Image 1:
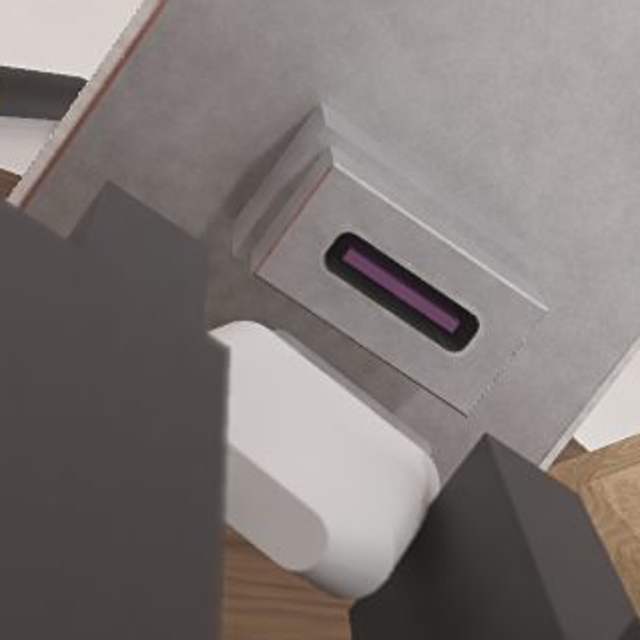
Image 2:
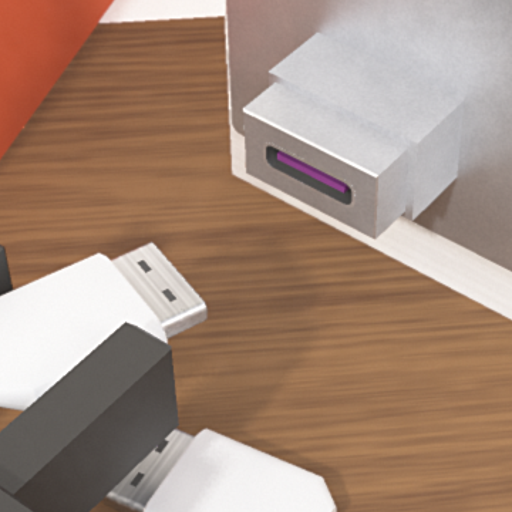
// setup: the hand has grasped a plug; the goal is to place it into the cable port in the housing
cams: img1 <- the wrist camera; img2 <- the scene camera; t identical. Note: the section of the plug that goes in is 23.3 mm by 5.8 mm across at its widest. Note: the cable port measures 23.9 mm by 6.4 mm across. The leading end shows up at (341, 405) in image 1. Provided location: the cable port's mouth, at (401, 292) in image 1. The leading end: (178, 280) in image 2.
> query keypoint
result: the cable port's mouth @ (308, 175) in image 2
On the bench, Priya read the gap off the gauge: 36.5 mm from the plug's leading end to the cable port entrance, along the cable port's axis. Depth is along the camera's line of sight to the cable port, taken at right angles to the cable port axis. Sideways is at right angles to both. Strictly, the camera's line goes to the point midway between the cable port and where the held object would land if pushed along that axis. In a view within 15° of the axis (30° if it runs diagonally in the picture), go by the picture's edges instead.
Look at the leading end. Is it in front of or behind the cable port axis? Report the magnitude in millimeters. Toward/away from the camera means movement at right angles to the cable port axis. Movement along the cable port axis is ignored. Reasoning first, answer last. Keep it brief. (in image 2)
Image 2: leading end at (178, 280), cable port at (308, 175)
Image 1: leading end at (341, 405), cable port at (401, 292)
Let g be the gap along the axis, d the offset away from image 2's camera, and s the offset downward in image 2
s ≈ -1.5 mm
In image 2 it looks 35.6 mm out along the axis: 0.81 g + 0.59 d = 35.6
In image 1 it looks -10.6 mm across the axis (right is positive): -1.0 d + 0.06 s = -10.6
Solving: g = 36.3 mm, d = 10.5 mm
Final answer: 10.5 mm behind

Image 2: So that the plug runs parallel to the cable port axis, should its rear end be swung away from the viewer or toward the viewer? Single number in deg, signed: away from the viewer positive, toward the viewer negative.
-10

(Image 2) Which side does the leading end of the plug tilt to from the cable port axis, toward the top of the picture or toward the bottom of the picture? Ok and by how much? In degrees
16° down

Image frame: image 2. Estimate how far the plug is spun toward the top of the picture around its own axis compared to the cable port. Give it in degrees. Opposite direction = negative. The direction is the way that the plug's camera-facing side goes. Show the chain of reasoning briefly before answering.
Across its leading end, its midline runs from (151, 248) to (207, 313)
Matched to the cable port, that would run from (151, 248) to (207, 313)
So it's rolled about 0°
Final answer: 0
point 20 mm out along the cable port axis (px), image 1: (416, 339)
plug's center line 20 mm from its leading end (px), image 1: (303, 435)
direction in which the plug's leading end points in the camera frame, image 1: [0.21, 0.00, 0.98]
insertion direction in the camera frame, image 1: [-0.04, -0.21, 0.98]
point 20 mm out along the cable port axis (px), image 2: (252, 225)
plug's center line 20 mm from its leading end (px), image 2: (95, 318)
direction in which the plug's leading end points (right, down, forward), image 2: [0.82, -0.39, 0.42]
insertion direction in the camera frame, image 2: [0.59, -0.57, 0.57]
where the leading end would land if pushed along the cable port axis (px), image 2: (283, 188)
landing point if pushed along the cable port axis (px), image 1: (326, 309)

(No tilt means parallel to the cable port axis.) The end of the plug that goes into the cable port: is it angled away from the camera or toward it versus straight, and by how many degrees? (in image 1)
Away from the camera, 15°

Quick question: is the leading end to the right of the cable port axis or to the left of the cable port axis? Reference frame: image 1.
left

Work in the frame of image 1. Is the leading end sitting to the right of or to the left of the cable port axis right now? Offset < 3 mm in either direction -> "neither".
left
